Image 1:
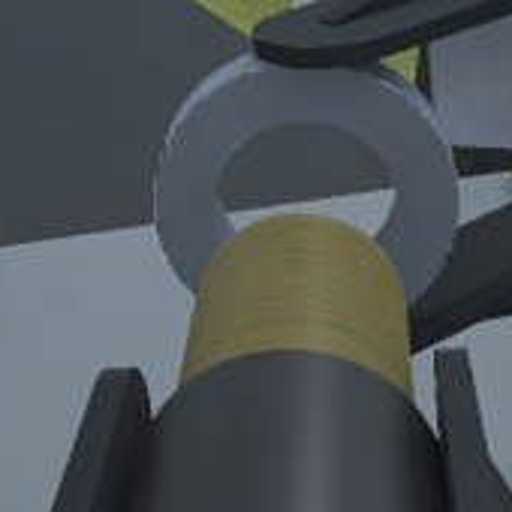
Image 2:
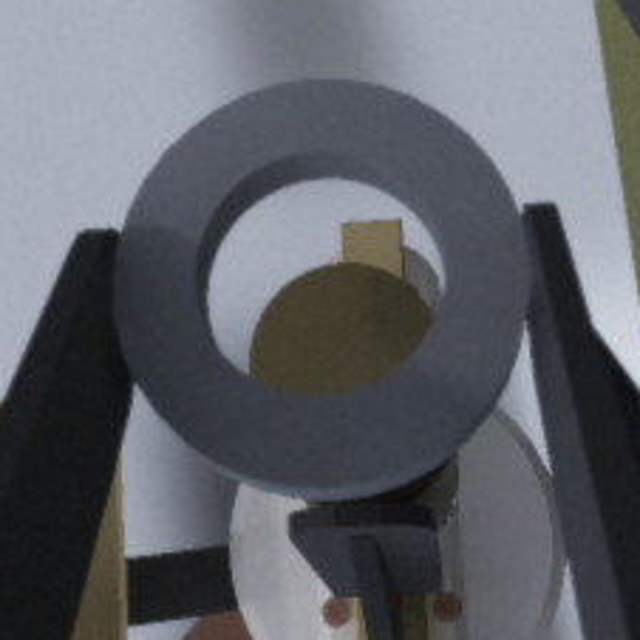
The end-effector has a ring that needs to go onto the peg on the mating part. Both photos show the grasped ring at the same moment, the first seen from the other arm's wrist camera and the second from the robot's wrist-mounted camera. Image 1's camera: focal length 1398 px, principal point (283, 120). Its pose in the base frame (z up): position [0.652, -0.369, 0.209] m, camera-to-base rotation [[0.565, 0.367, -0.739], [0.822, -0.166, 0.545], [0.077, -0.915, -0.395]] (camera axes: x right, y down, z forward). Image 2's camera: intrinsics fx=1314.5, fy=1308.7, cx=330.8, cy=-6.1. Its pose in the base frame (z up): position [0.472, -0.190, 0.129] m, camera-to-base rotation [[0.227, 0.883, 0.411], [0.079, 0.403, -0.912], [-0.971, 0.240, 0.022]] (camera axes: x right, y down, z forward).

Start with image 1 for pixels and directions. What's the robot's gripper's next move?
It's lined up and straight, so slide it straight on.
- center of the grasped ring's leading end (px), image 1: (305, 207)
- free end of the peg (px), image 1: (300, 308)
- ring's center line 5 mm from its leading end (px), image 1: (306, 190)
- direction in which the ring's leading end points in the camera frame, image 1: [-0.04, 0.34, -0.94]
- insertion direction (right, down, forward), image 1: [-0.04, 0.34, -0.94]
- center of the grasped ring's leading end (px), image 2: (326, 291)
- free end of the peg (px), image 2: (345, 356)
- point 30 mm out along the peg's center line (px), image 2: (320, 272)
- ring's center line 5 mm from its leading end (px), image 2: (321, 274)
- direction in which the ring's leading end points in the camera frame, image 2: [0.08, 0.48, 0.88]
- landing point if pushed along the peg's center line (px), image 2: (345, 356)
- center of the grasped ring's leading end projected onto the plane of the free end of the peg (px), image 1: (300, 308)
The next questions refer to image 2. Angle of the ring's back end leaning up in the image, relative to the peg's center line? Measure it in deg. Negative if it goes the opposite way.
0
